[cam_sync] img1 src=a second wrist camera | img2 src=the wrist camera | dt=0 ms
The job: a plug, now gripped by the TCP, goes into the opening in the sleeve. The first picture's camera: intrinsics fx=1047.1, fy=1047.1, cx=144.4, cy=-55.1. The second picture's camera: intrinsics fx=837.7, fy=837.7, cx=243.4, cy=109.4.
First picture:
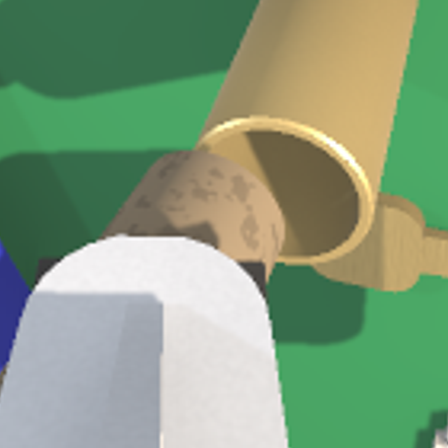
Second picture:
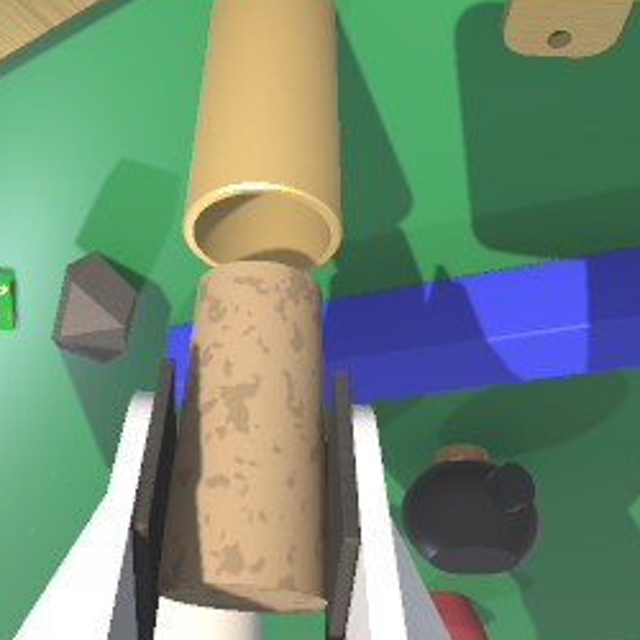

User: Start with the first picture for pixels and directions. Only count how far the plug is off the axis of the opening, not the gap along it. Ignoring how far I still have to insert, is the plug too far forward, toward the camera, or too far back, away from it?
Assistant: It's too far back.
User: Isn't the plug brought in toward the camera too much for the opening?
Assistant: No
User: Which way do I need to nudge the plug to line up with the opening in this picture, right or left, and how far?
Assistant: Right, 6.1 mm
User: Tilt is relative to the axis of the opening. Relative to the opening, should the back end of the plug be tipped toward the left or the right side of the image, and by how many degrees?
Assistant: Toward the right side, 6 degrees
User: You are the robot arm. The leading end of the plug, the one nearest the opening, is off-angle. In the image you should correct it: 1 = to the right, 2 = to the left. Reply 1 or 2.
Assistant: 2
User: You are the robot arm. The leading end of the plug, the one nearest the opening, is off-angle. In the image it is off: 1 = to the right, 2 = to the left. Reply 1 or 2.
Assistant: 1
